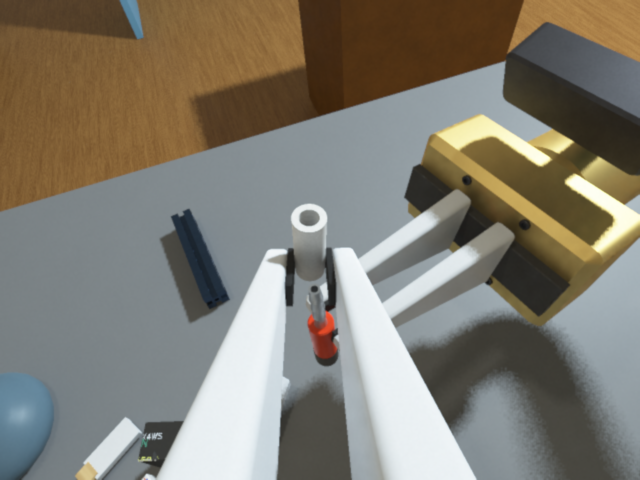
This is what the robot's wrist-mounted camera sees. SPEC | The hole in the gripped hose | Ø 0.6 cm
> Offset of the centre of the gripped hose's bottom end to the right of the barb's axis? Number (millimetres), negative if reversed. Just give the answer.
-0.1

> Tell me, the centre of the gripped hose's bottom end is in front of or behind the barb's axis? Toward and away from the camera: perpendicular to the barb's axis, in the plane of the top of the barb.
behind

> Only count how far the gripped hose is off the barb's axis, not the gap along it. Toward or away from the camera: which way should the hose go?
Toward the camera

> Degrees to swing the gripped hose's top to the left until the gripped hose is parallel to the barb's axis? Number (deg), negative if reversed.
4.9

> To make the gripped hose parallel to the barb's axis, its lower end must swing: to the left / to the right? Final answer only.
right

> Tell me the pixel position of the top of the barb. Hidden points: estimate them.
(314, 289)

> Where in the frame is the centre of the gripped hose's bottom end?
(310, 268)

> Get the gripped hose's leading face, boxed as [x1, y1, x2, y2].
[295, 256, 324, 281]

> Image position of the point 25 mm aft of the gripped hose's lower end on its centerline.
(309, 222)

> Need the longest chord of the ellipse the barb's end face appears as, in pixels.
12 px

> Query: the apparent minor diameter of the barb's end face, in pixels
11 px

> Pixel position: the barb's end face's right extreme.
(320, 287)

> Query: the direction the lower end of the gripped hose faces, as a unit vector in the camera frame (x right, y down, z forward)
[0.01, 0.57, 0.82]

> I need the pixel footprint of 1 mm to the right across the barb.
2.9

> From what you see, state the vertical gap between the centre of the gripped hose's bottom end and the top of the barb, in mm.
11.8 mm

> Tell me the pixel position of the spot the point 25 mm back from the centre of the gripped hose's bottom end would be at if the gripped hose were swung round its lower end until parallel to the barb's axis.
(301, 222)

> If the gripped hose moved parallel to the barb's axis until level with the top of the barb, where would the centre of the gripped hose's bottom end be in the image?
(313, 285)
